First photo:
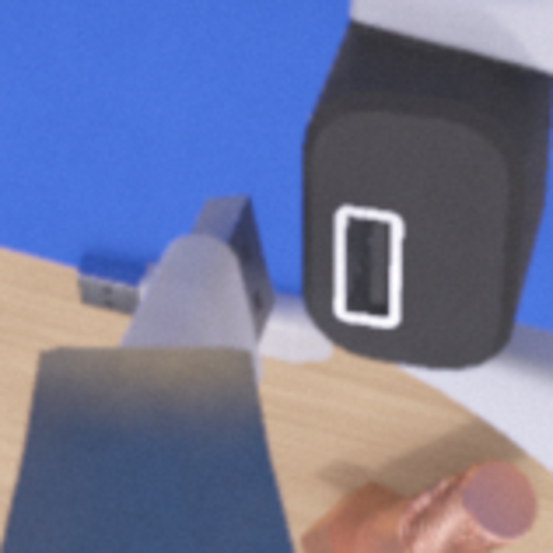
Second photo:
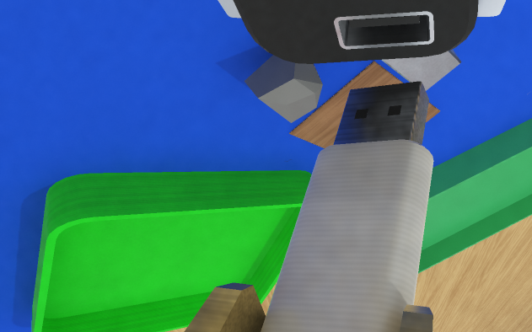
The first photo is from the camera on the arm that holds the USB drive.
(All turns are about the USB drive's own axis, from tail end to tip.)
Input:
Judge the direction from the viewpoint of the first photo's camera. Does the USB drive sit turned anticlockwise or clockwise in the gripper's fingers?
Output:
anticlockwise

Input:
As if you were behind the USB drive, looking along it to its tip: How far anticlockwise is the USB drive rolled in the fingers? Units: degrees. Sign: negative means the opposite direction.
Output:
13.8

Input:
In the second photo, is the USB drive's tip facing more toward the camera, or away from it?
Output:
away

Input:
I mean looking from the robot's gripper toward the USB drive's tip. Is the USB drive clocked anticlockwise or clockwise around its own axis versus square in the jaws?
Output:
anticlockwise
